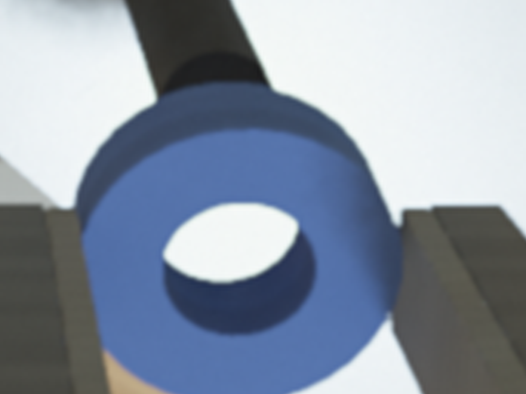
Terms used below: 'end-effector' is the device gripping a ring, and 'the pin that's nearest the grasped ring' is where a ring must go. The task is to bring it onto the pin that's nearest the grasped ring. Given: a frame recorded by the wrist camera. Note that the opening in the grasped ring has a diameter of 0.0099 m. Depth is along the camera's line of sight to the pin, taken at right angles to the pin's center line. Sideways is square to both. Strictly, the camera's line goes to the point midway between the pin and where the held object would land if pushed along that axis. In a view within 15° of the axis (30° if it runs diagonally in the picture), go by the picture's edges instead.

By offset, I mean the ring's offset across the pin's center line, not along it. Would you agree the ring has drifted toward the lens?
No
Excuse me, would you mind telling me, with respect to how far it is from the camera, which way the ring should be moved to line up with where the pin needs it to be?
Nearer the camera
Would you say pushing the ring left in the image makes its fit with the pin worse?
Yes
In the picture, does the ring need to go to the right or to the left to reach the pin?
It needs to go to the right.
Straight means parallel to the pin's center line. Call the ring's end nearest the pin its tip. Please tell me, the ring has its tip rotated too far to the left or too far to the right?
Too far to the right.
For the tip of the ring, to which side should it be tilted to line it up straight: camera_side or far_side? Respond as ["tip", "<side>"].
["tip", "far_side"]
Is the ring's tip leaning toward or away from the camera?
It's leaning toward the camera.
